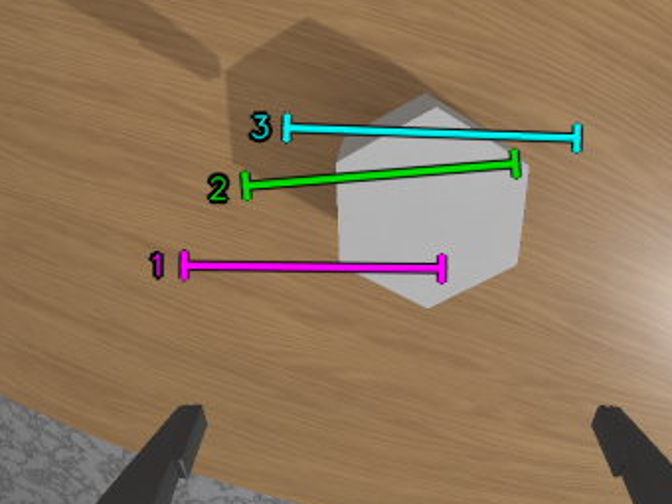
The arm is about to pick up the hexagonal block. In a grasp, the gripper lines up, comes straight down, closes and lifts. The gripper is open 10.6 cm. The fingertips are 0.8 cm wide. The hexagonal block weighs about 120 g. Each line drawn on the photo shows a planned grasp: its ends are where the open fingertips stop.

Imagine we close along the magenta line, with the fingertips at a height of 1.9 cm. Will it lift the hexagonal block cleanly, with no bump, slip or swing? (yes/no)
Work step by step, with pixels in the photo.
Open fingertips: (184, 265) and (441, 268)
Way in: a finger hits the hexagonal block at (447, 298).
Answer: no
